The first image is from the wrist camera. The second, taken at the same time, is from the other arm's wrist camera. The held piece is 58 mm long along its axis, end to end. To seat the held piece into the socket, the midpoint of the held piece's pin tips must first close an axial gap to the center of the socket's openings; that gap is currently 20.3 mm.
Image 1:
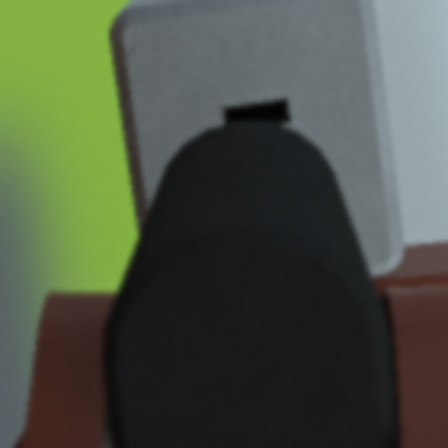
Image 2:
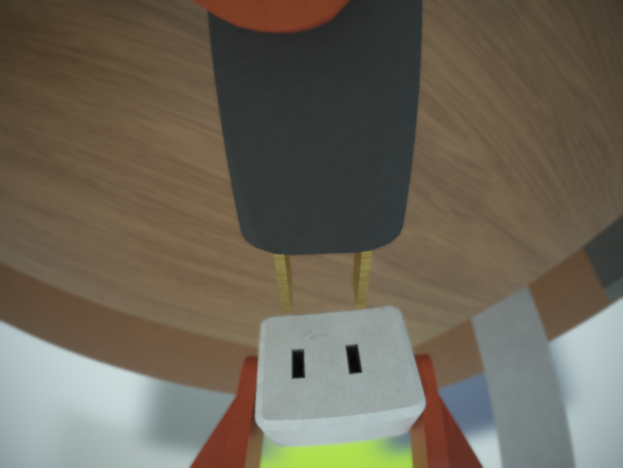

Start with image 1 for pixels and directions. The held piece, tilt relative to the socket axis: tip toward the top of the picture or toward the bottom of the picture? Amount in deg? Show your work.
Tip at (252, 208)
50 mm back along its center line: (251, 378)
If it were straight, that would be at (274, 402)
The difference has a component of 23.5 px toward the top of the picture
At about 14.38 px/mm, that's 23.5 / 14.38 = 1.6 mm
Its rear end leans asin(1.6 / 50) = 2° that way, so its tip points toward the bottom of the picture
Answer: 2° down
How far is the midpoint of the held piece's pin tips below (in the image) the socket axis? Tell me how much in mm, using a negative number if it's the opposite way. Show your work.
Tip at (252, 208), socket at (263, 167)
Gap along the axis ≈ 20.3 mm
Pushed straight in, it lands at (247, 165)
Its miss has a component of 1.5 px toward the top of the picture
Scale that way ≈ 8.23 px/mm
Offset = 1.5 / 8.23 = 0.2 mm
Answer: -0.2
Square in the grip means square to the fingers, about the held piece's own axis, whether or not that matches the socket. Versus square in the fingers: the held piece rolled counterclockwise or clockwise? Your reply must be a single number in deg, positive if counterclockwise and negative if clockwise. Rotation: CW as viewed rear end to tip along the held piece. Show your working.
Across its tip, its midline runs from (221, 211) to (283, 205)
Square in the fingers, that would run from (221, 208) to (283, 208)
So it's rolled about 5° counterclockwise
Answer: 5
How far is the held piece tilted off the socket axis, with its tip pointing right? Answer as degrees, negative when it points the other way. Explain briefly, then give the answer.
Tip at (252, 208)
50 mm back along its center line: (251, 378)
If it were straight, that would be at (274, 402)
The difference has a component of 23.5 px left
At about 16.2 px/mm, that's 23.5 / 16.2 = 1.5 mm
Its rear end leans asin(1.5 / 50) = 2° that way, so its tip points right
Answer: 2
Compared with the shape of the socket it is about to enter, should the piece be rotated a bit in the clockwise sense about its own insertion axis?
No
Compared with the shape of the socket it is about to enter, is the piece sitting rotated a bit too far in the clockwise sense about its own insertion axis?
Yes
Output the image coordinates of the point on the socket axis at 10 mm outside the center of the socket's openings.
(267, 186)
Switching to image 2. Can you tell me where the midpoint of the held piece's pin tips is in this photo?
(323, 299)
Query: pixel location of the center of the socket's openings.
(325, 361)
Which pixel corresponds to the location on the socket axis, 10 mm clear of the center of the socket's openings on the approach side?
(324, 338)
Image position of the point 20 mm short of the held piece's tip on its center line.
(321, 201)
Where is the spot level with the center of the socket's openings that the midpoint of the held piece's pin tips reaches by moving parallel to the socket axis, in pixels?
(327, 354)
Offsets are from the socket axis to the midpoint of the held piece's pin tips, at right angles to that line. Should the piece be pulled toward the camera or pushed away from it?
pulled
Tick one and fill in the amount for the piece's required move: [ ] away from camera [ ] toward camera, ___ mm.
Toward camera, 1.9 mm
